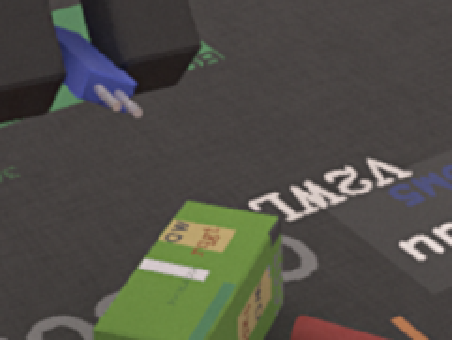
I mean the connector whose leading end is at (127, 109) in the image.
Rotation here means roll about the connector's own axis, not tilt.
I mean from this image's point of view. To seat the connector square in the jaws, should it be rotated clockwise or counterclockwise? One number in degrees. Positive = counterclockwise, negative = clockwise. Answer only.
28

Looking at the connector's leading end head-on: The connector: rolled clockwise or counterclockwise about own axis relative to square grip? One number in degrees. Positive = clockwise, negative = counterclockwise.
28
